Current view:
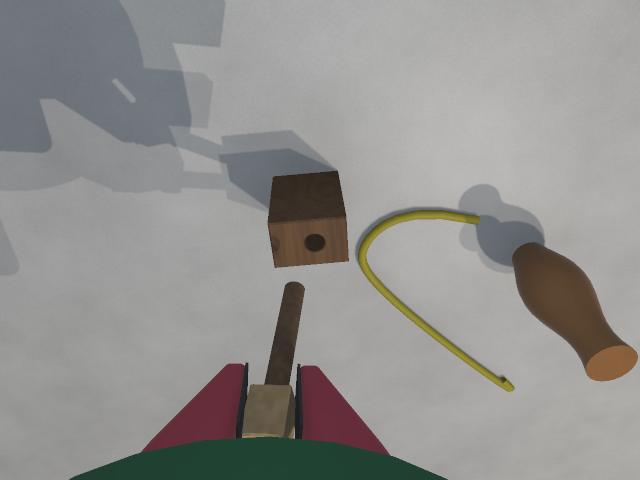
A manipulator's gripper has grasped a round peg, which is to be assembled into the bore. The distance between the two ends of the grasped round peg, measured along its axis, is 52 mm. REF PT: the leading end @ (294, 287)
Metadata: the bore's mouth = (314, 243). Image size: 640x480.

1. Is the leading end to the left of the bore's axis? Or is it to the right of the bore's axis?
left
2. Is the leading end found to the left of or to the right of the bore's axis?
left
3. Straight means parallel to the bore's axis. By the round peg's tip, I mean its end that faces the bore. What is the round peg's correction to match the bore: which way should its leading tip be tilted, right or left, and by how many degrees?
Left, 8 degrees
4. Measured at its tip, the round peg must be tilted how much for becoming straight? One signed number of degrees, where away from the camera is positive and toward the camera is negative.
+10°
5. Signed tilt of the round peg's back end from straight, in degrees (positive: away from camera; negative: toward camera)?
+10°
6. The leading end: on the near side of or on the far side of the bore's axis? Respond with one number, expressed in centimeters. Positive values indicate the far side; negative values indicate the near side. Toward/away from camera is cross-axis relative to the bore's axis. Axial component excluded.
+0.7
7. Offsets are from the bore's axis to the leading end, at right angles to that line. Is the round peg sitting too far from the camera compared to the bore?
Yes
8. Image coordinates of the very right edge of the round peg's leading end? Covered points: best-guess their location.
(303, 288)
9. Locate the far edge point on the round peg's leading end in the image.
(295, 293)
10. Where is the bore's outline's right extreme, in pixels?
(325, 243)
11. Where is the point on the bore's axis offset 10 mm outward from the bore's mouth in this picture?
(315, 259)
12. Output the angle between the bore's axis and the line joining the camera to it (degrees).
32
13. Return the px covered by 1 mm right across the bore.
2.8
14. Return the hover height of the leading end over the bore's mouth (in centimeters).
1.6
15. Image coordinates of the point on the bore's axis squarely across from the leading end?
(316, 269)
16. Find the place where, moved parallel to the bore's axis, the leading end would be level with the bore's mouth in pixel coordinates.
(295, 260)
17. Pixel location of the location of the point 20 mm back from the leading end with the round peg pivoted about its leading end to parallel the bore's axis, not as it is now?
(294, 329)
